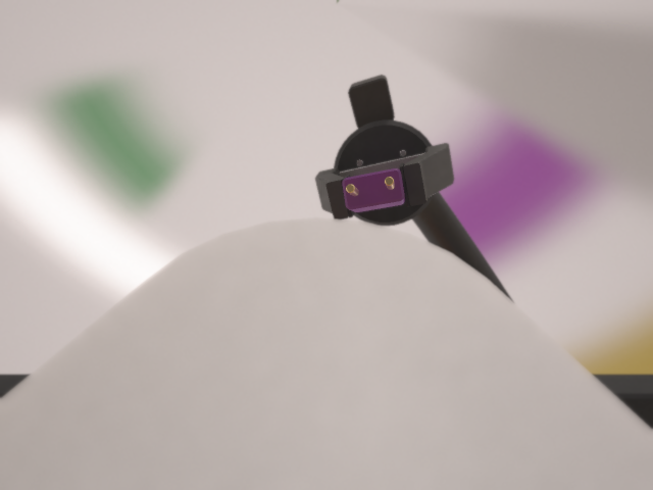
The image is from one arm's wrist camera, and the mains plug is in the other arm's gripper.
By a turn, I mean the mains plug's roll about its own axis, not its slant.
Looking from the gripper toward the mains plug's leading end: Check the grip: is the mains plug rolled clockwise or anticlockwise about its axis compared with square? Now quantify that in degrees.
1 degree anticlockwise

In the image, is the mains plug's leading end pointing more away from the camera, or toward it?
Toward
